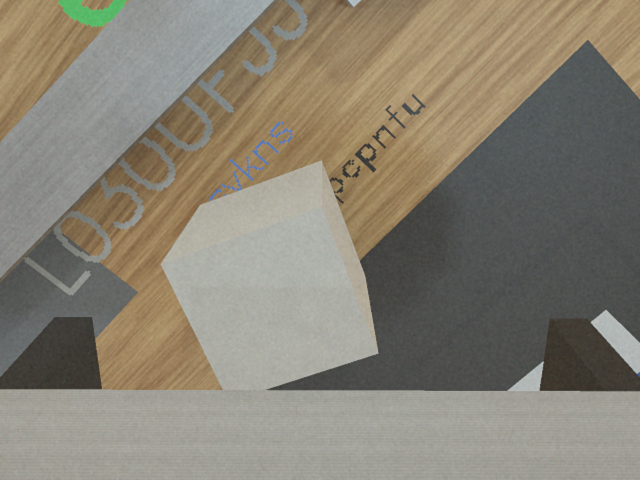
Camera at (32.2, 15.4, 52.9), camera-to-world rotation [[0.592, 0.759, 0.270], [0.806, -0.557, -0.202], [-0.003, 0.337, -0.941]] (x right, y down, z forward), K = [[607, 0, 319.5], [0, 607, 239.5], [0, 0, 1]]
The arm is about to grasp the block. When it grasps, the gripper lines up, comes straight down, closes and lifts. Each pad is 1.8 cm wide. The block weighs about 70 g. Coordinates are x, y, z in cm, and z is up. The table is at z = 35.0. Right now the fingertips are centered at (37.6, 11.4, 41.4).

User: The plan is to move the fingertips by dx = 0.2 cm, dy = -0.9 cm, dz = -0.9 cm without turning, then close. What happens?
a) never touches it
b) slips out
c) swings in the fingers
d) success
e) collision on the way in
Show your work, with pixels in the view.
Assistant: Open fingertips: (87, 358) and (497, 360)
Their height above the table: 5.5 cm
Way in: clear.
Between the pads: nothing. They close 0.6 cm short of it.
Answer: a
